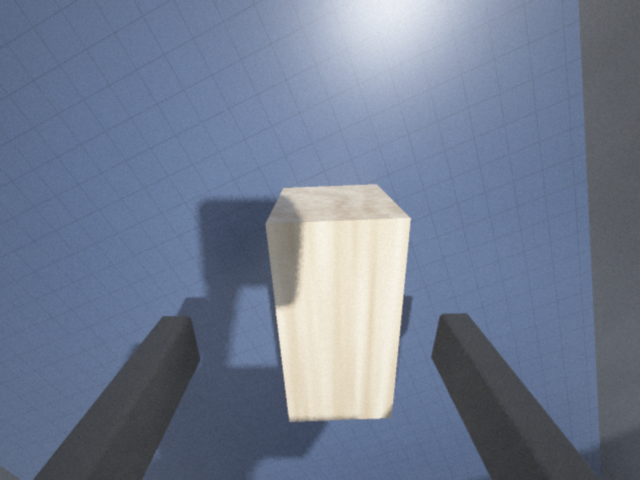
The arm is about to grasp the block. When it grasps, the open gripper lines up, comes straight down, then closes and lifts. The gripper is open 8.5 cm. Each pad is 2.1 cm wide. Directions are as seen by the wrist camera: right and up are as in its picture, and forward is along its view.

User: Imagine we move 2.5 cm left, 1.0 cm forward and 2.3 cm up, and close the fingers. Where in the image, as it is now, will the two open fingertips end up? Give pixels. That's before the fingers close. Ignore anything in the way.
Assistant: (145, 268) and (361, 267)

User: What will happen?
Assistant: A finger hits the block on the way in.

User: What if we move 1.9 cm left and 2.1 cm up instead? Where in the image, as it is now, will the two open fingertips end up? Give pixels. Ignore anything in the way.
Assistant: (144, 279) and (380, 277)

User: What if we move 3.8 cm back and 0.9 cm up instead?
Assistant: (121, 356) and (503, 351)

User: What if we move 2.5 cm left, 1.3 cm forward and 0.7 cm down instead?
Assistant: (150, 344) and (360, 341)

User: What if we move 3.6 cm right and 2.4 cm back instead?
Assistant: (291, 367) and (598, 364)

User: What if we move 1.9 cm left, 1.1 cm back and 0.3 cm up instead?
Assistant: (121, 339) and (388, 336)

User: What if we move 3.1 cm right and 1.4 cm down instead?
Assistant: (284, 376) and (519, 373)

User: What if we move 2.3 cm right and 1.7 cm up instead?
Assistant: (262, 289) and (497, 287)
